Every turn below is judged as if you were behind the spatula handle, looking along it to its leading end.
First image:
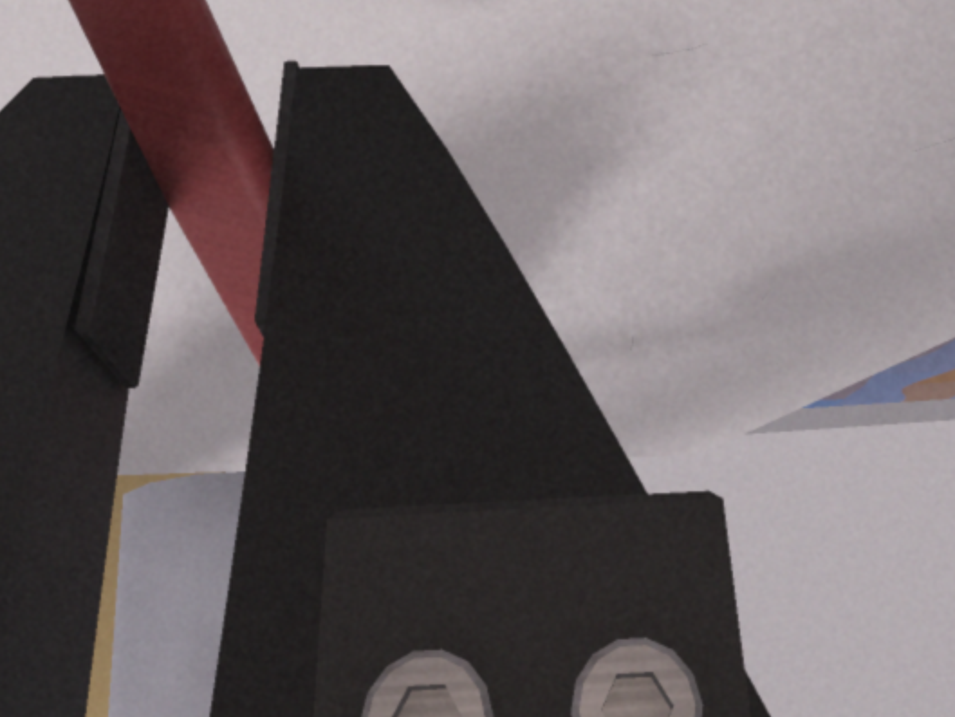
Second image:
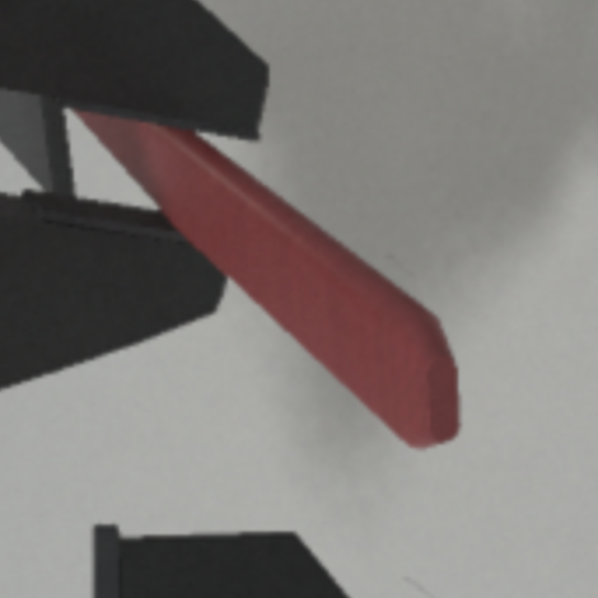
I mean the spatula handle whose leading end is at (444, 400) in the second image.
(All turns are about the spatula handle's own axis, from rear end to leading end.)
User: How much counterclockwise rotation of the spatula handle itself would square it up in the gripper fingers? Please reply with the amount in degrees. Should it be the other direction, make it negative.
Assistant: 18
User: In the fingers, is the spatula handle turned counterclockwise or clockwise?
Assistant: Clockwise
